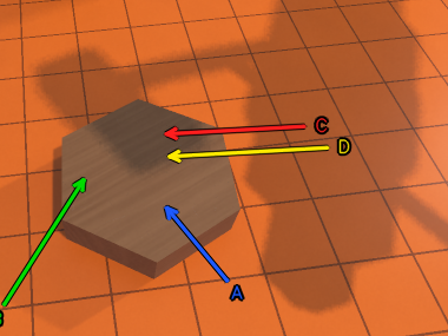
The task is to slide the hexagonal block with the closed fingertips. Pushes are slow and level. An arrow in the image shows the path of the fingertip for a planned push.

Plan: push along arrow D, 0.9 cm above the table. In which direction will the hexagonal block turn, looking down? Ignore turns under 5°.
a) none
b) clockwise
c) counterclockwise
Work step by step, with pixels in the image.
The push goes from (327, 147) to (169, 156).
In the image, it goes mostly left.
The center of mass is at (145, 182).
The push's line passes above the center of mass.
Pushing left, above the center of mass, turns it counterclockwise.
Answer: c
